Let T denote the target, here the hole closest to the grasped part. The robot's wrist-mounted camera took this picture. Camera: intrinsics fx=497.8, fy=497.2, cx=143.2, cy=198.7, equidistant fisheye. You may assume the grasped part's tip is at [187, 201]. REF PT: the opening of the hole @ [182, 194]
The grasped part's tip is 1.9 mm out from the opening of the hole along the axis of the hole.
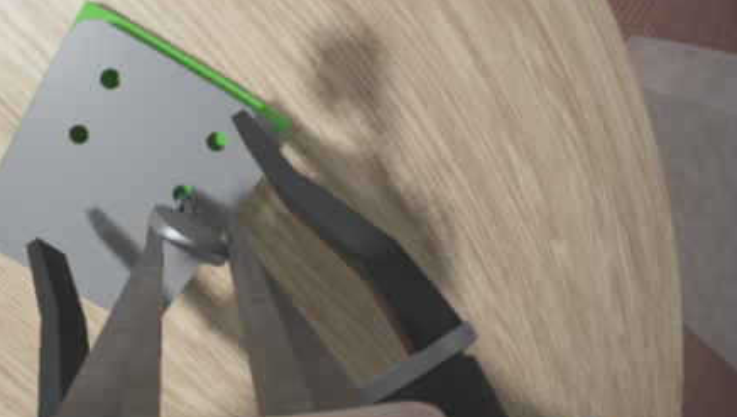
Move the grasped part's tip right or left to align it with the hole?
Left

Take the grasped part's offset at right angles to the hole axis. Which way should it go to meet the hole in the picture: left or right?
Left

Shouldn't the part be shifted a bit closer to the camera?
Yes

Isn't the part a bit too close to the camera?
No

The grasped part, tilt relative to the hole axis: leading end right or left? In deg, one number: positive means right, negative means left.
0

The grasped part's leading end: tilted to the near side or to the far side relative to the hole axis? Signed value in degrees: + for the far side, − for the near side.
2

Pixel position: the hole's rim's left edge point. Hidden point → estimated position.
[172, 195]

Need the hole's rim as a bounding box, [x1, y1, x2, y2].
[172, 184, 192, 203]

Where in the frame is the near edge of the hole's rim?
[181, 184]

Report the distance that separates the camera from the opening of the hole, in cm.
21.3 cm

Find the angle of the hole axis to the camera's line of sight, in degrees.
20

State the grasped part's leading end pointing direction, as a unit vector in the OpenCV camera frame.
[0.06, -0.31, 0.95]

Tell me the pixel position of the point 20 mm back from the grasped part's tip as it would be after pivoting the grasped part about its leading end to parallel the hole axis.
[189, 219]

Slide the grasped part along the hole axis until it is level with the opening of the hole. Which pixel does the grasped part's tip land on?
[187, 200]
